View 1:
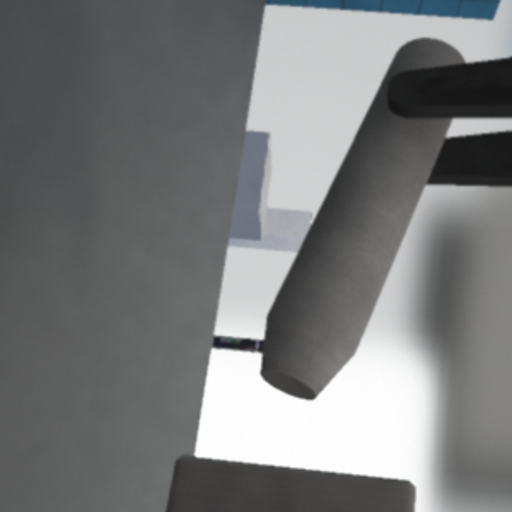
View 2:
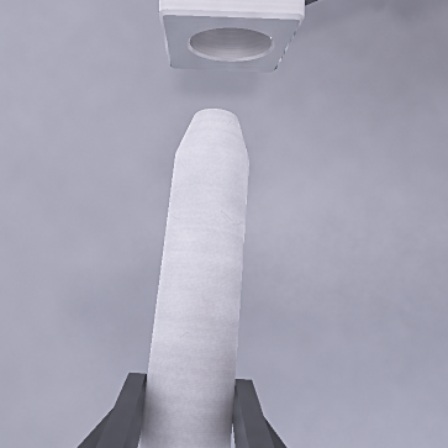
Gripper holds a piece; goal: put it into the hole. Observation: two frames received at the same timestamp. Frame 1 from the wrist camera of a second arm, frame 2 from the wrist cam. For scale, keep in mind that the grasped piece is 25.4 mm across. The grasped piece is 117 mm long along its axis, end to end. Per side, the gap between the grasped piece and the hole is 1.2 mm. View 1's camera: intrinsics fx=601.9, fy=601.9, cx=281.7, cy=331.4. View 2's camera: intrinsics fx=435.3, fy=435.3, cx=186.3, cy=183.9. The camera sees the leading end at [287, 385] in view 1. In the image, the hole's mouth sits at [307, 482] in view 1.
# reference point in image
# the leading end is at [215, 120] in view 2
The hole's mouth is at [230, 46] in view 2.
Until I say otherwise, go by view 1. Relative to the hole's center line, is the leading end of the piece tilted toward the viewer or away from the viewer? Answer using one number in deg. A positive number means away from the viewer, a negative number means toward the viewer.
-1
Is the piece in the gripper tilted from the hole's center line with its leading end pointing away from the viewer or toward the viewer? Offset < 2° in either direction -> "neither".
neither
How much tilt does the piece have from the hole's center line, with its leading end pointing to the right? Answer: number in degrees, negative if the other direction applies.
-16
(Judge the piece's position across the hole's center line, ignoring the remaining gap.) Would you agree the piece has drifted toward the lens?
No
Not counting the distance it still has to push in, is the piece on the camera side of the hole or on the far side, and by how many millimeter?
On the far side, 4 mm.
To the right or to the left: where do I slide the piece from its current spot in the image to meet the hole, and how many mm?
To the right, 7 mm
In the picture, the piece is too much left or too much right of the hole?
Too much left
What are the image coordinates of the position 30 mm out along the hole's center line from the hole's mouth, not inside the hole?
[320, 360]
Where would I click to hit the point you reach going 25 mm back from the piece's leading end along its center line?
[324, 304]
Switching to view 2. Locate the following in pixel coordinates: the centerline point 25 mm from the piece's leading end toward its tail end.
[209, 186]
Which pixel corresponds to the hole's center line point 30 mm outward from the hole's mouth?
[226, 133]
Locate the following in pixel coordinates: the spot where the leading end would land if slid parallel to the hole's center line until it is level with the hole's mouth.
[218, 54]
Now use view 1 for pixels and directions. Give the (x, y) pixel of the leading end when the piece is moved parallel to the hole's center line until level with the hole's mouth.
[275, 481]
